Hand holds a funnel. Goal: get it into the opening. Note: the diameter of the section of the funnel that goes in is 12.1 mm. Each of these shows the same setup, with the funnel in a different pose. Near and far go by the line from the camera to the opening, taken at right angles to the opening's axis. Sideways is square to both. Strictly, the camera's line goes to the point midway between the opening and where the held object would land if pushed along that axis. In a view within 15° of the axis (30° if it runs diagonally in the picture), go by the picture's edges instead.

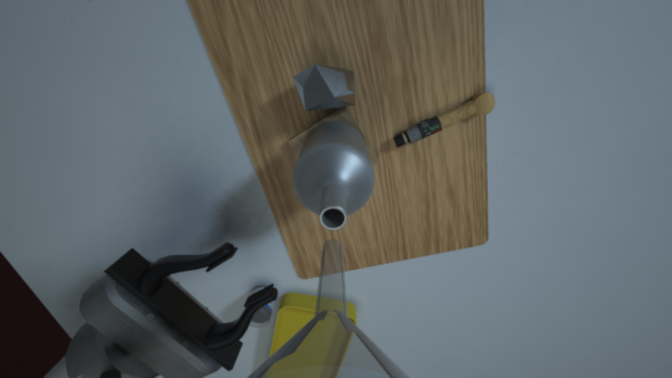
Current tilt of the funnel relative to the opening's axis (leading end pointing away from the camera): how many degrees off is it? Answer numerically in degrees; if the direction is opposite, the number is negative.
0.0

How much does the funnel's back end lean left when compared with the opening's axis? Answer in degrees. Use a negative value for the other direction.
0.0

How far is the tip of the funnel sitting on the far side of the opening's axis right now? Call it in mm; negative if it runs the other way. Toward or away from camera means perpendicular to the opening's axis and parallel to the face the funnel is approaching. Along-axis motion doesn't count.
0.0

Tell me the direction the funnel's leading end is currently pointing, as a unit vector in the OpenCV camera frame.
[0.00, -0.44, 0.90]

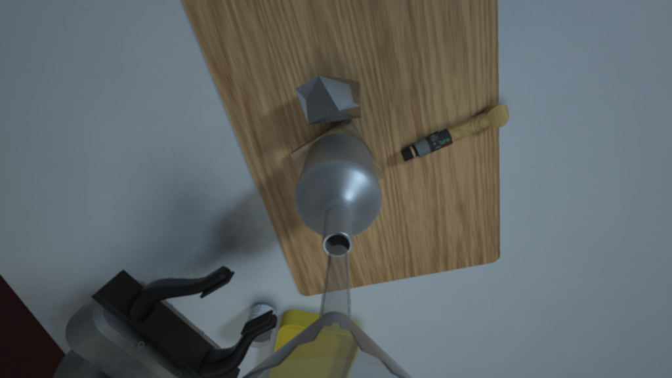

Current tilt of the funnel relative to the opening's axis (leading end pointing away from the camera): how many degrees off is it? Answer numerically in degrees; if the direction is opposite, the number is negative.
1.9

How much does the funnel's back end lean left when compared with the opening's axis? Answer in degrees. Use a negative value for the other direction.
1.4

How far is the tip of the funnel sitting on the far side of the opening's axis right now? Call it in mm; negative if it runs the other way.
-1.9

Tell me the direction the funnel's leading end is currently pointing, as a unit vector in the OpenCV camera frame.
[0.04, -0.39, 0.92]

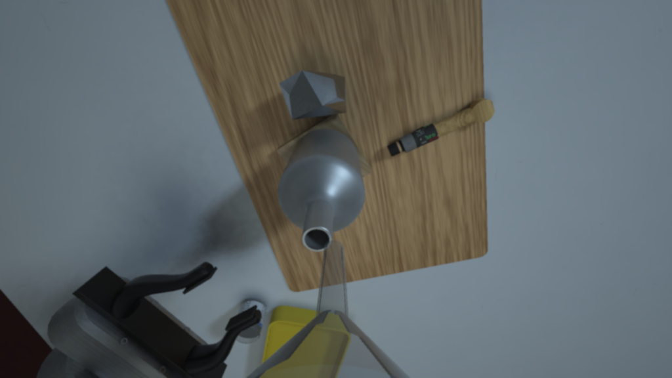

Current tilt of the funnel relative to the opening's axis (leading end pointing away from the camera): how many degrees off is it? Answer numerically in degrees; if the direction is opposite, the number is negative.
0.1

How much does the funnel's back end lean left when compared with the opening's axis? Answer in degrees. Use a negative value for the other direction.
0.5

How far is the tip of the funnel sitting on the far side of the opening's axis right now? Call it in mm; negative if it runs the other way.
-2.8

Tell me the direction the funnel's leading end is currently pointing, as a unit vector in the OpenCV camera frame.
[0.01, -0.43, 0.90]

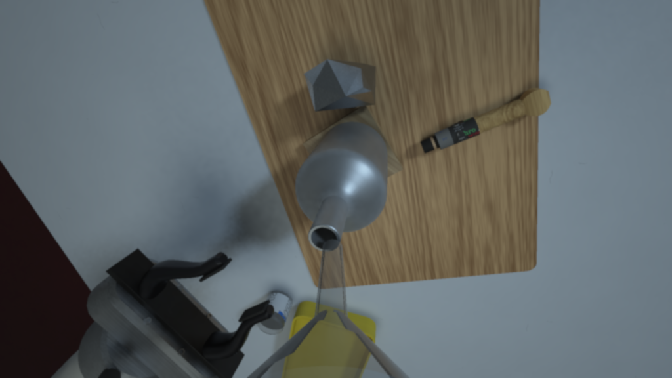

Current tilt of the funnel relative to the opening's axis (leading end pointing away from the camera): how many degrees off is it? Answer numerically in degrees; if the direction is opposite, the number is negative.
2.9

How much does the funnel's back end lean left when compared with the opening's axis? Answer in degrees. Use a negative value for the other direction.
-8.9

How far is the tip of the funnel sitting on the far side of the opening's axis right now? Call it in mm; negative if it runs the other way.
2.4

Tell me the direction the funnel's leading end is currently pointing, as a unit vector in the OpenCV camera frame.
[0.00, -0.44, 0.90]

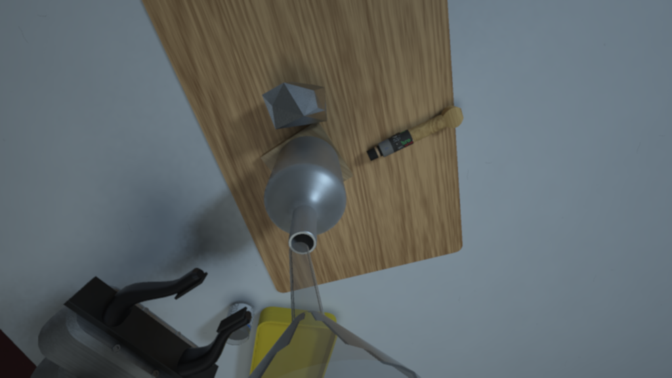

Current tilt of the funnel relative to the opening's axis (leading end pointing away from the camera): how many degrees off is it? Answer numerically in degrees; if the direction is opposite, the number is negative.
1.4

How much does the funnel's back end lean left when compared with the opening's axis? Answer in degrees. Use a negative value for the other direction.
-7.8

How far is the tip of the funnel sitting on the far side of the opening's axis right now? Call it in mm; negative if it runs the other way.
-11.4

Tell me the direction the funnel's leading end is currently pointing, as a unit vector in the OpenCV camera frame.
[-0.20, -0.42, 0.89]

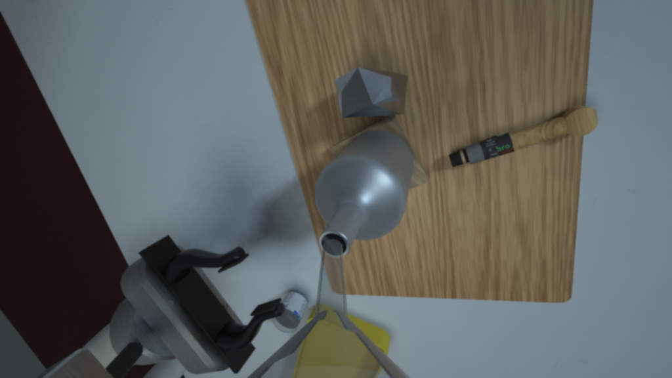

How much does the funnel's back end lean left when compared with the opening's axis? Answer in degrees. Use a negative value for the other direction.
-16.3

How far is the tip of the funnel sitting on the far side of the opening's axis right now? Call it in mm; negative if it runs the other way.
0.5

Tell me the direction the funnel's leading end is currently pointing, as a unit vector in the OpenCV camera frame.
[0.00, -0.44, 0.90]

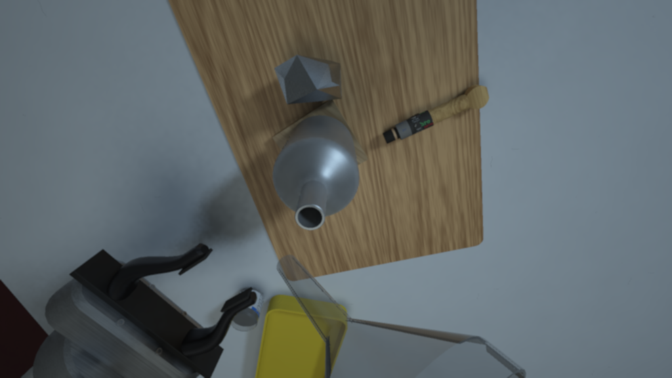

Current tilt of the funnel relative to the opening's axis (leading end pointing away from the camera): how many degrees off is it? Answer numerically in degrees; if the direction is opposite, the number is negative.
8.8

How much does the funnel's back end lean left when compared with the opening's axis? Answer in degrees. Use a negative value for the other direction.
-33.0

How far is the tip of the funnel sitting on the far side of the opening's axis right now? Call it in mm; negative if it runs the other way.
8.9

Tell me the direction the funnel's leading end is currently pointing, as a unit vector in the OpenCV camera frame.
[-0.56, -0.36, 0.75]
